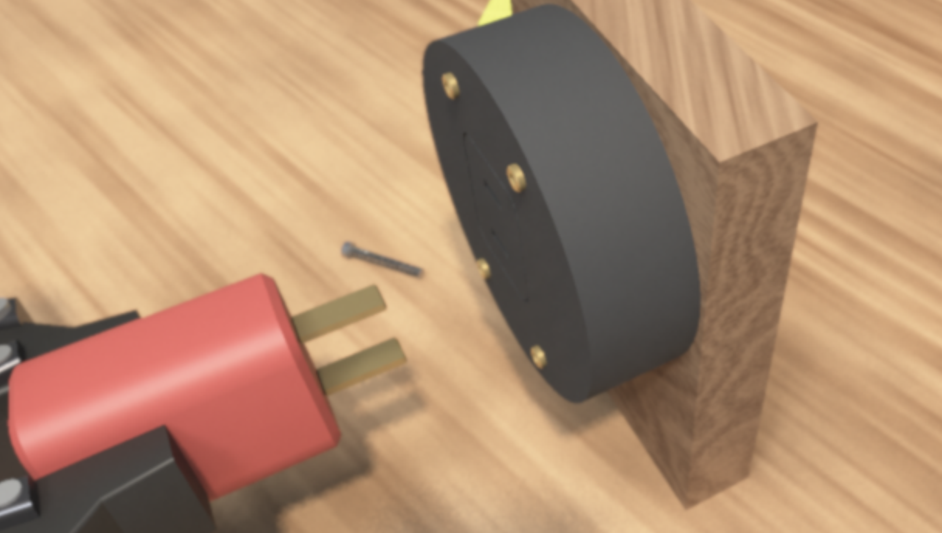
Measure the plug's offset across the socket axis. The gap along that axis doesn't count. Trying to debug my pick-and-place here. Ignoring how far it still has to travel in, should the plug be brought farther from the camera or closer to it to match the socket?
Closer
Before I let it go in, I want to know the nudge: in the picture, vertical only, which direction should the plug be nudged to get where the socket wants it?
Up
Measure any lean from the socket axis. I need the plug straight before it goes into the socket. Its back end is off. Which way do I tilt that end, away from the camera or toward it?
Toward the camera.
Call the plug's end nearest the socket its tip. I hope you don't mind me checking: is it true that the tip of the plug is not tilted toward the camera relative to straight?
No
